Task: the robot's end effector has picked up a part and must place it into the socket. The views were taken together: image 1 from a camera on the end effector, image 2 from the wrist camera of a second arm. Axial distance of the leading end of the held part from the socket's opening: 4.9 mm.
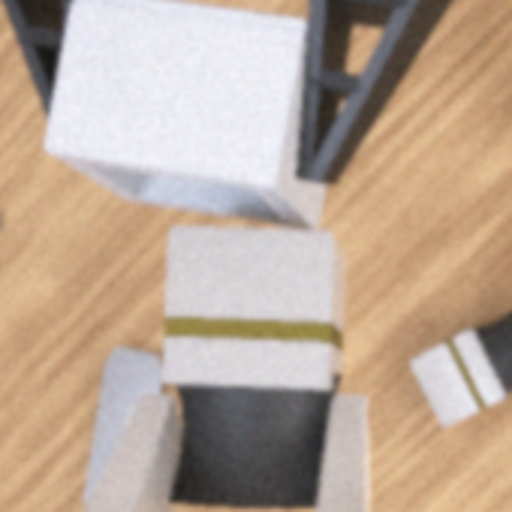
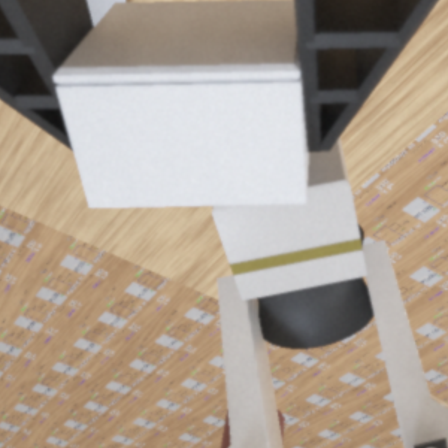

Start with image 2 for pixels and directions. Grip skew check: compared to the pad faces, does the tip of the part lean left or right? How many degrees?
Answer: 2 deg right

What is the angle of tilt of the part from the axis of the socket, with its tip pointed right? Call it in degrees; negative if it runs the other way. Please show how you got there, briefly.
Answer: Tip at (278, 164)
30 mm back along its center line: (304, 265)
If it were straight, that would be at (286, 269)
The difference has a component of 18.4 px right
At about 4.27 px/mm, that's 18.4 / 4.27 = 4.3 mm
Its rear end leans asin(4.3 / 30) = 8° that way, so its tip points left
Answer: -8

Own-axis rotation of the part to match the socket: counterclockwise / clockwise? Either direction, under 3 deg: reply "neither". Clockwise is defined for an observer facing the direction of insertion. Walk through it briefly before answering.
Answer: Across its tip, its midline runs from (216, 176) to (340, 152)
Matched to the socket, that would run from (217, 172) to (340, 155)
So it's rolled about 6° clockwise
Answer: Counterclockwise

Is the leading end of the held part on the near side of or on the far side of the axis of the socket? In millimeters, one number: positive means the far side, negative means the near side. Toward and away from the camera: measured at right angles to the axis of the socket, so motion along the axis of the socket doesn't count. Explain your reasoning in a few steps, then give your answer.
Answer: Image 2: tip at (278, 164), socket at (212, 157)
Image 1: tip at (262, 239), socket at (191, 194)
Let g be the gap along the axis, d the offset away from image 2's camera, and s the offset to the right in image 2
s ≈ 13.2 mm
In image 2 it looks 3.4 mm out along the axis: 0.84 g - 0.55 d + 0.03 s = 3.4
In image 1 it looks 4.7 mm out along the axis: 0.98 g + 0.19 d - 0.04 s = 4.7
Solving: g = 4.9 mm, d = 2.1 mm
Answer: 2.1
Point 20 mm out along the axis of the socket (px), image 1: (170, 306)
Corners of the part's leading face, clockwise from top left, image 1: (173, 225), (330, 231), (342, 251), (202, 246)
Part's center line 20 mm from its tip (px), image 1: (258, 351)
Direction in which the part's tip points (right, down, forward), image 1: [0.04, -1.00, 0.00]
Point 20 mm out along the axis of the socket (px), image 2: (223, 234)
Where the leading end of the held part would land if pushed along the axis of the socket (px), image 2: (276, 144)
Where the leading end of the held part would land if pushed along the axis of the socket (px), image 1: (267, 212)
